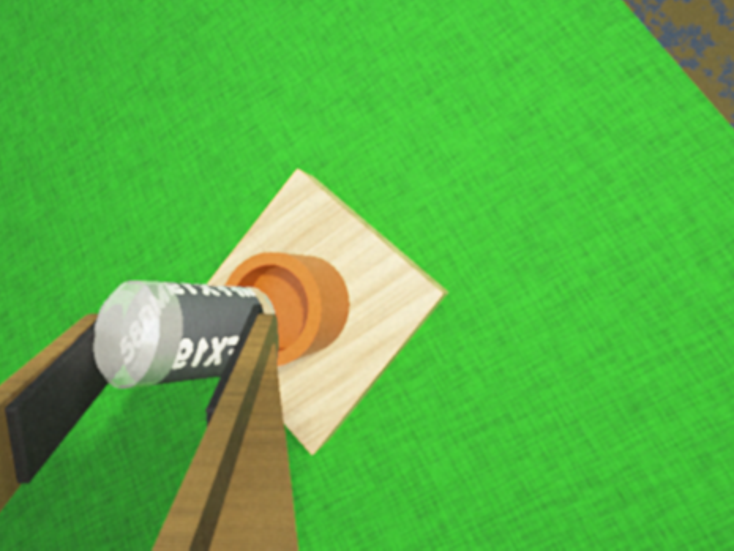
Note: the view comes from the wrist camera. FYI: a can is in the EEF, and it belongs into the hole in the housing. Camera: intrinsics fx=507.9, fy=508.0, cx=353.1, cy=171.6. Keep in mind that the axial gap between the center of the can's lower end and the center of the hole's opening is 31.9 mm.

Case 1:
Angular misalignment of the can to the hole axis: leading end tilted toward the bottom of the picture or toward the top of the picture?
down
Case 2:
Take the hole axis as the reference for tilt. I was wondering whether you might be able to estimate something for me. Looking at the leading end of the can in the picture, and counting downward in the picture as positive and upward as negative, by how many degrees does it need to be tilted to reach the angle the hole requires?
-6.2°
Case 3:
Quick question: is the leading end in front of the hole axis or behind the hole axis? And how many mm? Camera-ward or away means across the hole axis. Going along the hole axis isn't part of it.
in front, 10.5 mm
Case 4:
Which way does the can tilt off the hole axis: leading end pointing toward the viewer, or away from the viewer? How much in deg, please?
toward, 15.9 deg
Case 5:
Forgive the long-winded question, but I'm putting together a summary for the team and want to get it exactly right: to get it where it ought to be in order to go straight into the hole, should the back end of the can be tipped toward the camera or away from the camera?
Toward
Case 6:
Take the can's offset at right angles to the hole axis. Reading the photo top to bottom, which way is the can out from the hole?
Toward the bottom
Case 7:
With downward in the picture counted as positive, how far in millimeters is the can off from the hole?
+5.3 mm
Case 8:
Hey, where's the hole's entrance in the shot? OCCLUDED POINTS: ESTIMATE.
[268, 308]
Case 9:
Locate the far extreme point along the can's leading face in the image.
[228, 333]
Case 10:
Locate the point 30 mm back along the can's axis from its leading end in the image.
[153, 332]
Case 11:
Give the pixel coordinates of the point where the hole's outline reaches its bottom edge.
[273, 353]
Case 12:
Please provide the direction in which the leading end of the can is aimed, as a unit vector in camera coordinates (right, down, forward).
[0.56, 0.23, 0.80]
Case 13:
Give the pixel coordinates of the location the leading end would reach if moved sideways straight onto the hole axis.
[215, 315]
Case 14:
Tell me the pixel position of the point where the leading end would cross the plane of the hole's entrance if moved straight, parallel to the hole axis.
[299, 319]
